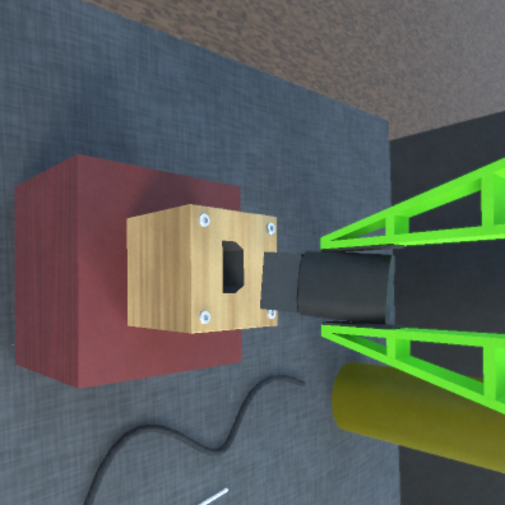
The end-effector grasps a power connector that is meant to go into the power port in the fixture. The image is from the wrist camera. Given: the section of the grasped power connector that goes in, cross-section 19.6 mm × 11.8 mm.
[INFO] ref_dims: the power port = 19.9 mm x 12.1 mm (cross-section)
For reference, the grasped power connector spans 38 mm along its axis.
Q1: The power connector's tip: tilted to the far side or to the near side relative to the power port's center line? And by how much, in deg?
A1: 18 deg to the near side
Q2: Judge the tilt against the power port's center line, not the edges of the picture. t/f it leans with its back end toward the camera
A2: false
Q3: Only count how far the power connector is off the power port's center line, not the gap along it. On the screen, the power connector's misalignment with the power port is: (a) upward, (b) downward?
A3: (b) downward
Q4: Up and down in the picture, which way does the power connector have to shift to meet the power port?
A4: Up
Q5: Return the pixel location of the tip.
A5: [267, 280]
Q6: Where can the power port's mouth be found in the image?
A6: [233, 267]
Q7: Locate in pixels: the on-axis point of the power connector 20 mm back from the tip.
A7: [326, 284]
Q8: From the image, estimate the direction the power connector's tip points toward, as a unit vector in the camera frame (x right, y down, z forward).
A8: [-0.83, -0.08, 0.56]
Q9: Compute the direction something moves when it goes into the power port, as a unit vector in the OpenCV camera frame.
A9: [-0.61, 0.01, 0.79]
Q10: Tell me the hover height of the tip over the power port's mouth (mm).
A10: 16
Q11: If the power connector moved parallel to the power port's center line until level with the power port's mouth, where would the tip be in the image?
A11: [233, 280]
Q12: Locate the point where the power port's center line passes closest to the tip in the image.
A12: [267, 265]
